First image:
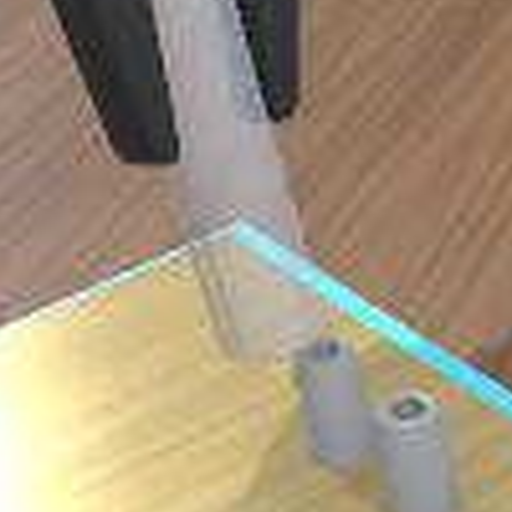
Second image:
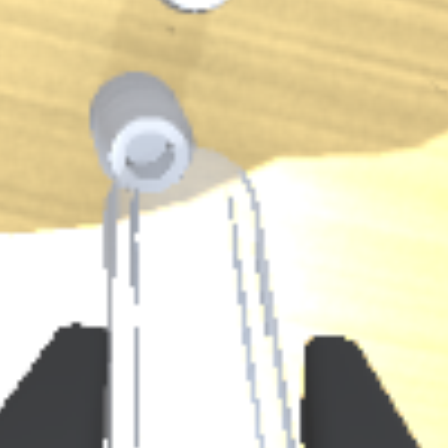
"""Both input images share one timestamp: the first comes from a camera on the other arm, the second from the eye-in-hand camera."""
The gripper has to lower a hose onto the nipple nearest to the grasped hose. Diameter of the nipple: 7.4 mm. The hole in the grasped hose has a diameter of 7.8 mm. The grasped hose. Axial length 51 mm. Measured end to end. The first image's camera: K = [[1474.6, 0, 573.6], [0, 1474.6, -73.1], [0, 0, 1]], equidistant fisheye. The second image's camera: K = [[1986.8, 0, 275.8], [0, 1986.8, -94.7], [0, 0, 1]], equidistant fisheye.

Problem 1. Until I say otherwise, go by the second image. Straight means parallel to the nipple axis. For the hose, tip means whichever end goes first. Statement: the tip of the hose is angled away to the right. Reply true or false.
true

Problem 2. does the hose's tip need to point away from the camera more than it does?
yes

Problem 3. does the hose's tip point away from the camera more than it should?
no

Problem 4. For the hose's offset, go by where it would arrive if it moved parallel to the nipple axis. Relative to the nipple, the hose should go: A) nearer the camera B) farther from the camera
A

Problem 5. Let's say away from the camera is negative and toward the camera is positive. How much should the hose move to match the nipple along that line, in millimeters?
+5 mm

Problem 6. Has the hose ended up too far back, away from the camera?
Yes

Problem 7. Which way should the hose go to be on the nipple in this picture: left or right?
left
